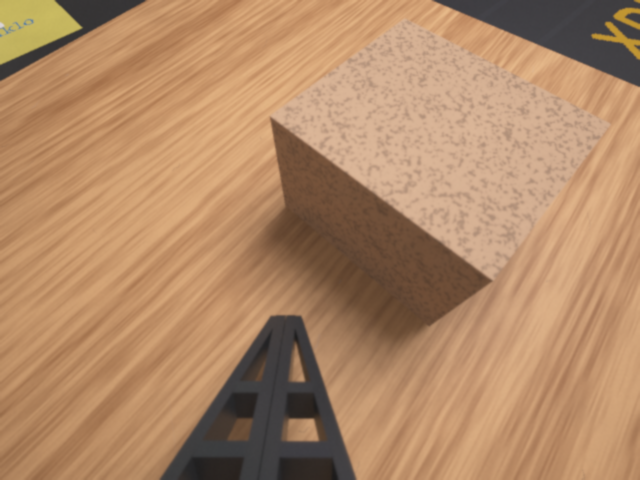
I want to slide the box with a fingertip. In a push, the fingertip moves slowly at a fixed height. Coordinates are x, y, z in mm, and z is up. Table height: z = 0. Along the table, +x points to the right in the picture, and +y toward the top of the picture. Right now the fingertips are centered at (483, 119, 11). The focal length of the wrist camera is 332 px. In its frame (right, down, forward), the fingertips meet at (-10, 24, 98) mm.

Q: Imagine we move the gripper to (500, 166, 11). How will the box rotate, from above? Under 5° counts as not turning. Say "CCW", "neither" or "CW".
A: CW

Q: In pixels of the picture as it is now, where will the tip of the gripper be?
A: (340, 189)

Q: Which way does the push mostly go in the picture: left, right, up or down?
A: up
